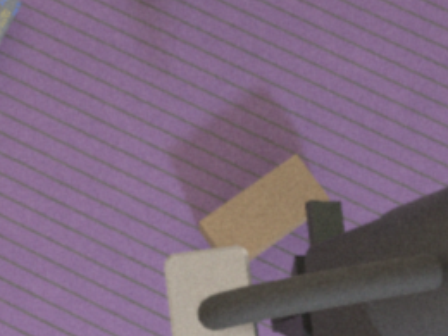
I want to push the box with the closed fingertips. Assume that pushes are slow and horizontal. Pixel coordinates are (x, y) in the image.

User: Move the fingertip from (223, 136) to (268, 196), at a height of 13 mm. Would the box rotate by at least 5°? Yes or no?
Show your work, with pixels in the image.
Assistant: In the image, it goes mostly down.
The center of mass is at (263, 215).
The push's line passes right of the center of mass.
Pushing down, right of the center of mass, turns it clockwise.
Answer: Yes
